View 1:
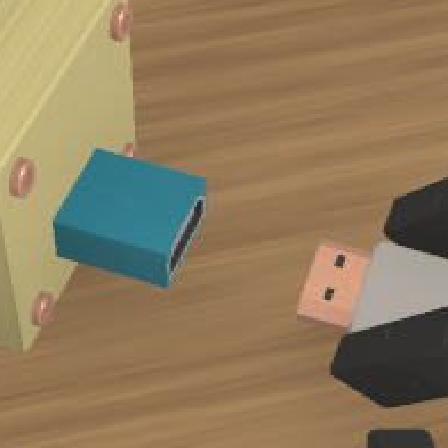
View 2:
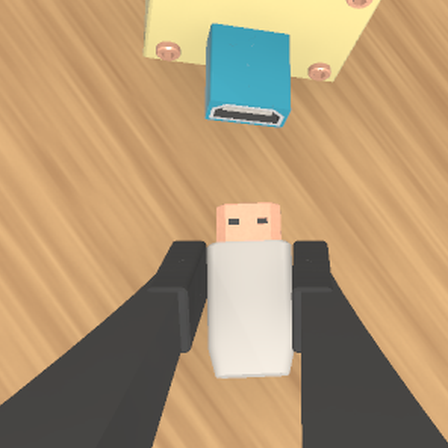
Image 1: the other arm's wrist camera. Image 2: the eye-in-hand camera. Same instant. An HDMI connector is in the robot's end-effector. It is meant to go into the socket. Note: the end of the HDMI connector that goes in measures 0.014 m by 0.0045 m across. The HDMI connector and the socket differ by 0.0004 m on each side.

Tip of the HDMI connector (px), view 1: (308, 276)
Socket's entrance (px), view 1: (186, 233)
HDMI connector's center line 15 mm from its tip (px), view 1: (397, 302)
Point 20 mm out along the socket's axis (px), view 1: (303, 266)
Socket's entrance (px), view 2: (247, 114)
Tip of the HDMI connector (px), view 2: (248, 206)
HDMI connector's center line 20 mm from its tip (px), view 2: (250, 294)
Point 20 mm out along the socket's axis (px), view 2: (247, 197)
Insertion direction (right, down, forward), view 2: [-0.02, -0.96, 0.28]
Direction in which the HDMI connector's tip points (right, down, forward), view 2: [-0.04, -0.97, 0.23]
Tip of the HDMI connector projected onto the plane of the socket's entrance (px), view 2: (248, 120)
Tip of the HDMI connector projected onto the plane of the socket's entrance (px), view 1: (188, 242)
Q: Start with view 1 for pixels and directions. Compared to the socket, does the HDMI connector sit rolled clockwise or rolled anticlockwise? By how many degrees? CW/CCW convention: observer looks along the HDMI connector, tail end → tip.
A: 15 deg anticlockwise
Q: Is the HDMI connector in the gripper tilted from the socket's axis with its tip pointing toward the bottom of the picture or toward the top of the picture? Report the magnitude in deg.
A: 0 deg
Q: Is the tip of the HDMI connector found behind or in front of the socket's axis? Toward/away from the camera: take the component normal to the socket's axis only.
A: Behind
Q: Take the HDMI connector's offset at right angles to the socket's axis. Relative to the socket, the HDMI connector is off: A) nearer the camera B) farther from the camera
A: B
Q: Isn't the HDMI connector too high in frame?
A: No
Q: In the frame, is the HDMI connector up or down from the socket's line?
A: It's down from the line in the frame.
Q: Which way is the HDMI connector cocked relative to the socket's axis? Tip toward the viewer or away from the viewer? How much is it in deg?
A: 3 deg toward
